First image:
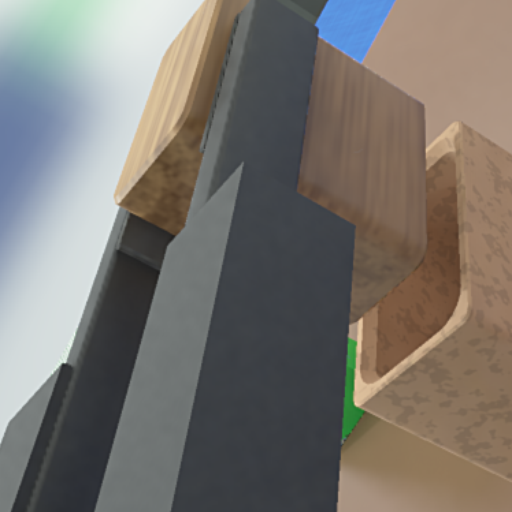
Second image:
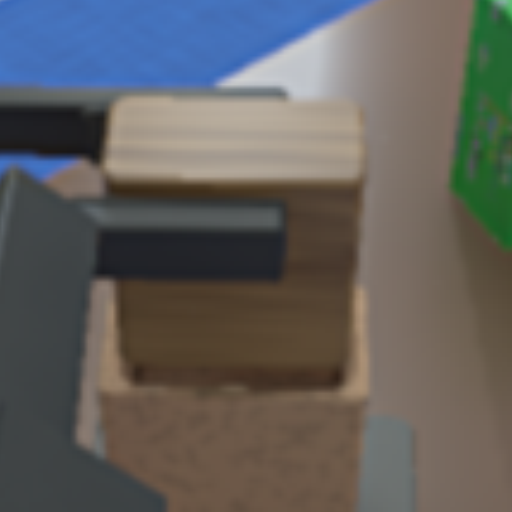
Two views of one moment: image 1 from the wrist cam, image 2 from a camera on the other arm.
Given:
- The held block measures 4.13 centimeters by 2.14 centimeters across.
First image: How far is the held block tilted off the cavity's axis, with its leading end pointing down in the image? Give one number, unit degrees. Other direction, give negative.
0

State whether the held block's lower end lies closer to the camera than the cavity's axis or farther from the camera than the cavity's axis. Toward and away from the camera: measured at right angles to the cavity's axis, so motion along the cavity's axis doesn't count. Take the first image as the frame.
closer

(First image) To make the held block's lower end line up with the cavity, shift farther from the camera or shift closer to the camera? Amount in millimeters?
farther, 3.2 mm

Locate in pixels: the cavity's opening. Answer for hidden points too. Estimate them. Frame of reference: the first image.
[409, 252]

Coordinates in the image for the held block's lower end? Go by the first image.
[389, 209]

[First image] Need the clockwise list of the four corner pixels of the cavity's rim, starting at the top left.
[374, 208], [447, 138], [453, 310], [365, 381]

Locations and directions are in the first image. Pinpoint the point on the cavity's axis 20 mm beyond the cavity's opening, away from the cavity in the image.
[316, 199]

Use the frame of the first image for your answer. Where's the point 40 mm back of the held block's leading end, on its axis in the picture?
[186, 89]

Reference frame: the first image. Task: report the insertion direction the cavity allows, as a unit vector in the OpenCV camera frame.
[0.79, 0.49, 0.37]

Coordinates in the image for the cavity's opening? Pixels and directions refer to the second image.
[234, 338]

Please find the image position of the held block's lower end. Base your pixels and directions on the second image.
[235, 326]

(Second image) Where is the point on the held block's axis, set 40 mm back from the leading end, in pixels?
[234, 150]

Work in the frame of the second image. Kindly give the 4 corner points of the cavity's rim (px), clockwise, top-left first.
[128, 293], [347, 298], [348, 386], [117, 379]

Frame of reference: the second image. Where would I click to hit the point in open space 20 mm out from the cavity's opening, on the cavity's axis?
[234, 259]

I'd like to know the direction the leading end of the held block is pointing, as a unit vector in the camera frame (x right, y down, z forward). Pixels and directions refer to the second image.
[0.03, 0.66, 0.75]

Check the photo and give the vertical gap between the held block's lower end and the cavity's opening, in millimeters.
8.9 mm

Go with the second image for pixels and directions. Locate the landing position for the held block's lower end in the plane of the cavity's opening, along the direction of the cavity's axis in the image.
[235, 360]

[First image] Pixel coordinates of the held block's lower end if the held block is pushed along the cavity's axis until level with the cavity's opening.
[429, 232]

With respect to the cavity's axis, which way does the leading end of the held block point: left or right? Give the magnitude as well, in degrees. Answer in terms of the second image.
0°

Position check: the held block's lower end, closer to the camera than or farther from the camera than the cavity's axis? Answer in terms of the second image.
closer

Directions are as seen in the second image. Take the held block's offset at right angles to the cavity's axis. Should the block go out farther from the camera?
Yes
